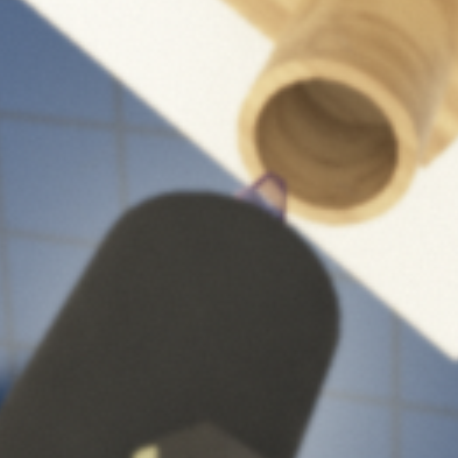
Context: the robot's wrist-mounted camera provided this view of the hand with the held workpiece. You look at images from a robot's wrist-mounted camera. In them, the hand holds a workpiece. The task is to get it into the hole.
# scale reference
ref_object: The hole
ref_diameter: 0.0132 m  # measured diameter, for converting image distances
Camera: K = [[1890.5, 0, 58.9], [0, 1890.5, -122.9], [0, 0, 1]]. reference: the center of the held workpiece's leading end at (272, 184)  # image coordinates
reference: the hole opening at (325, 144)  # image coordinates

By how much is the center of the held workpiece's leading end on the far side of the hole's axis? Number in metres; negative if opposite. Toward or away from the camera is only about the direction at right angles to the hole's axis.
0.0017
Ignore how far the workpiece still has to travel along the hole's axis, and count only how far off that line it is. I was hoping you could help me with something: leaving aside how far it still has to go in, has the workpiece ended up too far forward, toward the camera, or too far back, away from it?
back
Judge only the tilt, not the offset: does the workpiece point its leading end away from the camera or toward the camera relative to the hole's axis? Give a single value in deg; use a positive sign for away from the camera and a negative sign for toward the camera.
-2
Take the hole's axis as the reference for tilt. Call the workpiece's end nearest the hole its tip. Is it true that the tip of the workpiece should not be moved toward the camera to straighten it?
Yes
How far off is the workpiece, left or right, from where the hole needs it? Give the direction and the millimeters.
2.6 mm left
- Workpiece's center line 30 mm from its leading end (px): (170, 393)
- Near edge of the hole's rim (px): (353, 86)
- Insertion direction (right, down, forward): [0.34, -0.34, 0.88]
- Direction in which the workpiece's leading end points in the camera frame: [0.35, -0.37, 0.86]
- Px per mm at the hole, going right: 11.4
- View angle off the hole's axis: 31 degrees
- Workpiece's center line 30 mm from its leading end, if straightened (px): (172, 383)
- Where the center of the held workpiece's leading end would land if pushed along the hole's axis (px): (291, 146)
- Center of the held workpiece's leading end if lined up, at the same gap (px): (307, 183)
